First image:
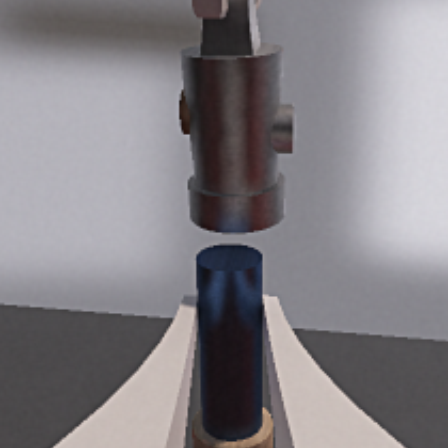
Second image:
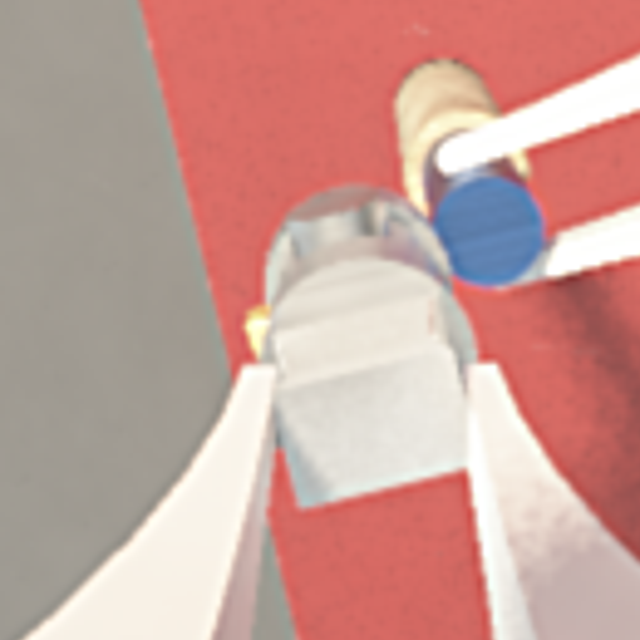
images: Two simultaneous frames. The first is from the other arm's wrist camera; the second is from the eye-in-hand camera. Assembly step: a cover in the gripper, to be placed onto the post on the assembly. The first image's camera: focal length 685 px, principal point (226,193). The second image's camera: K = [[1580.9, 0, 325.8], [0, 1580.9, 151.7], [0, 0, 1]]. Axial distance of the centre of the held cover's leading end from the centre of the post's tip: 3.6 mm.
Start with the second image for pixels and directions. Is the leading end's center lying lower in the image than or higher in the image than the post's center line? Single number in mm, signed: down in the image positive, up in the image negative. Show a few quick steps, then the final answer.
Leading end at (356,271), post at (488,232)
Gap along the axis ≈ 3.6 mm
Pushed straight on, it lands at (356,265)
Its miss has a component of 34.0 px down in the image
Scale that way ≈ 6.71 px/mm
Offset = 34.0 / 6.71 = 5.1 mm
So: 5.1

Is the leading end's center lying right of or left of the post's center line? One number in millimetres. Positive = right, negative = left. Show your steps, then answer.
Leading end at (356,271), post at (488,232)
Gap along the axis ≈ 3.6 mm
Pushed straight on, it lands at (356,265)
Its miss has a component of 131.2 px left
Scale that way ≈ 6.88 px/mm
Offset = 131.2 / 6.88 = 19.1 mm
So: -19.1
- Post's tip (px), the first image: (229,257)
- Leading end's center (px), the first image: (237,214)
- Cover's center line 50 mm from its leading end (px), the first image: (230,25)
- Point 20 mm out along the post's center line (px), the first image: (227,179)
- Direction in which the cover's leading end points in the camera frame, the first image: [0.04, 0.94, 0.35]
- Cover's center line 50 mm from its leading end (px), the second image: (369,382)
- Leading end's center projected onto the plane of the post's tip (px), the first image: (237,227)

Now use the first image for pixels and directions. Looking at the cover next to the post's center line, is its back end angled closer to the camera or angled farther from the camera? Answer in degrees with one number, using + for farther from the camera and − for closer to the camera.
-2
